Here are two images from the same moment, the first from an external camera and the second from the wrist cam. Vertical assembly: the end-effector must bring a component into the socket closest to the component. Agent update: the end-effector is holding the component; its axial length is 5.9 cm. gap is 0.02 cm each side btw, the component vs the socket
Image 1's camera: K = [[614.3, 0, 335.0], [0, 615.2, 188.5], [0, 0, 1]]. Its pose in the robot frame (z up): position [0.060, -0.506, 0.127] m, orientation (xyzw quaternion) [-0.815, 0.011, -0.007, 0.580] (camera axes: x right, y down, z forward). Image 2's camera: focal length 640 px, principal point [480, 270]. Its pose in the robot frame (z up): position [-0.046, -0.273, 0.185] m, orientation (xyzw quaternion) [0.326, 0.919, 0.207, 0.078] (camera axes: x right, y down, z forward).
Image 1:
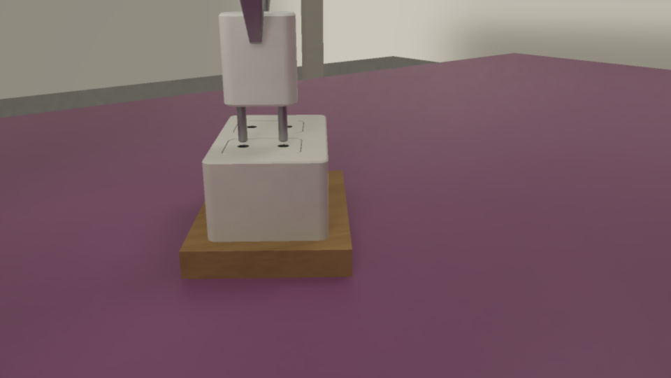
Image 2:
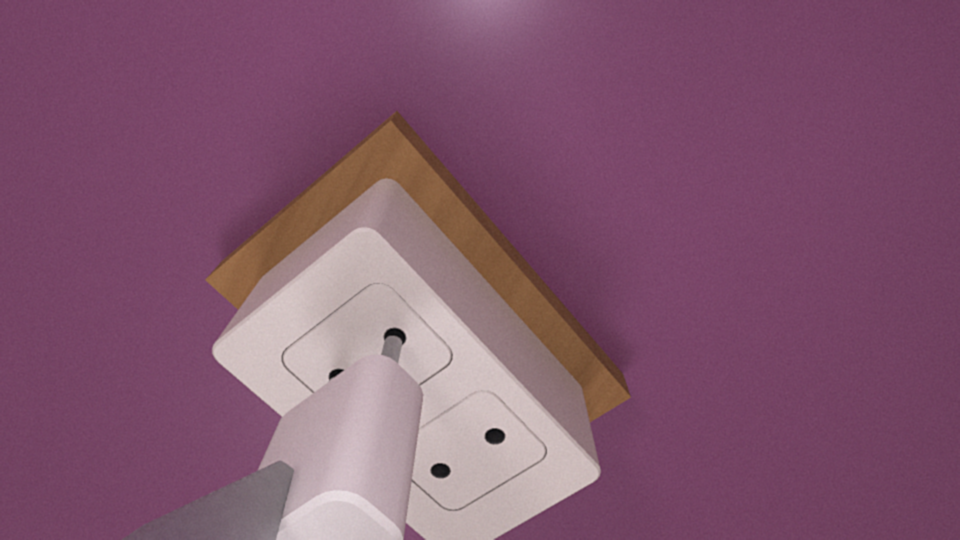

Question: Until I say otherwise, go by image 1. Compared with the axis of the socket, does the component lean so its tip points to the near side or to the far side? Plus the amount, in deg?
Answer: 0 degrees
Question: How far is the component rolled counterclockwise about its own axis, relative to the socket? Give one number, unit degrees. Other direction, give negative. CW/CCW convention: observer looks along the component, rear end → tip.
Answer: 0
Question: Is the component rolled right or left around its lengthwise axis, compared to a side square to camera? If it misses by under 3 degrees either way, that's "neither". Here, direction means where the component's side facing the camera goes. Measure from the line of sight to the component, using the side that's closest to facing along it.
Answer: Left
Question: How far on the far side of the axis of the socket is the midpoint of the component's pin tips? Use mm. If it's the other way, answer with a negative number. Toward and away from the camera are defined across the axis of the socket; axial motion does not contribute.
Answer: -0.1
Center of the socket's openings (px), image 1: [263, 146]
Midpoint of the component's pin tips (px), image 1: [263, 141]
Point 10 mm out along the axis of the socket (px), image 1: [262, 125]
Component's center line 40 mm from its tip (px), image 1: [259, 55]
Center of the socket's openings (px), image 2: [366, 358]
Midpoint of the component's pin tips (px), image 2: [364, 363]
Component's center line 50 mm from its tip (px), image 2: [316, 523]
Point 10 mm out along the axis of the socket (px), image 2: [359, 381]
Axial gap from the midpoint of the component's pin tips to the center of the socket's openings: 2.3 mm
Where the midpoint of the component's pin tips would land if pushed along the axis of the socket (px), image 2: [366, 358]
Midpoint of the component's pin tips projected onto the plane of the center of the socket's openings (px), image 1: [263, 146]
